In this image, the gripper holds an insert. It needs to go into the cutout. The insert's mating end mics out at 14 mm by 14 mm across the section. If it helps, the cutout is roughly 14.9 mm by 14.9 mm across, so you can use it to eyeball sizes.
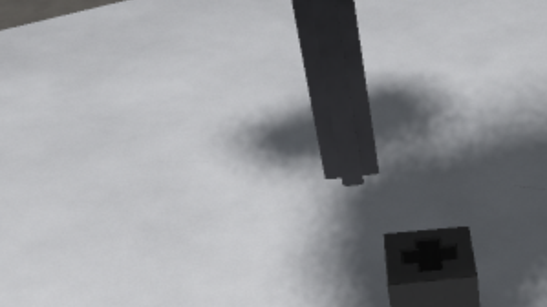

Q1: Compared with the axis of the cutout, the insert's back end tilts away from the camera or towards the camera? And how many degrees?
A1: 0°
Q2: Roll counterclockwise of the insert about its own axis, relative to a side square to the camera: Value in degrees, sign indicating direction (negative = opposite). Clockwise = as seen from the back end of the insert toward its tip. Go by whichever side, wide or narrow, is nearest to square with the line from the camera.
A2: -1
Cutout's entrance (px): [429, 253]
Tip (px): [352, 173]
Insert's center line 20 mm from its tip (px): [340, 104]
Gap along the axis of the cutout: 28.2 mm
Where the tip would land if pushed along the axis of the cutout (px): [366, 259]
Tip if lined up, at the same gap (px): [419, 168]
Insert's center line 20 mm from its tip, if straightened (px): [340, 104]
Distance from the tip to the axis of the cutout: 17.7 mm
